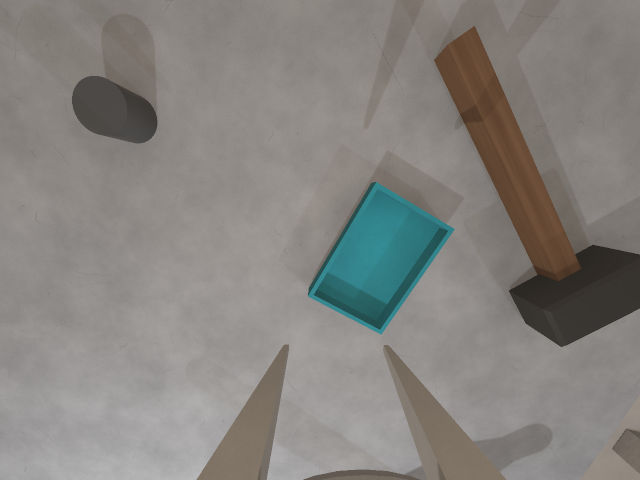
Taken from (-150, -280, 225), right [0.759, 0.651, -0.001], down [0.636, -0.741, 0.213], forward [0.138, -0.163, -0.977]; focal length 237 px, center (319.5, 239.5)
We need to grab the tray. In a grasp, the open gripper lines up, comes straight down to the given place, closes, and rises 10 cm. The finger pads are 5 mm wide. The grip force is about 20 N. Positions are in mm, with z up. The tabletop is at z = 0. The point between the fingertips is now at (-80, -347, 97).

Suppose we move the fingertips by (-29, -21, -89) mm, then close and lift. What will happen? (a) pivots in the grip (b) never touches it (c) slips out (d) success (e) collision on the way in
d

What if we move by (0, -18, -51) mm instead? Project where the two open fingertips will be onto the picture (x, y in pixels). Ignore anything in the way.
(283, 321) and (352, 321)

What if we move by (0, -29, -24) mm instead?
(267, 352) and (347, 352)

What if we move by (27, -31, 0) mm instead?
(290, 402) and (380, 403)

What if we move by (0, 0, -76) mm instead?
(299, 293) and (361, 293)
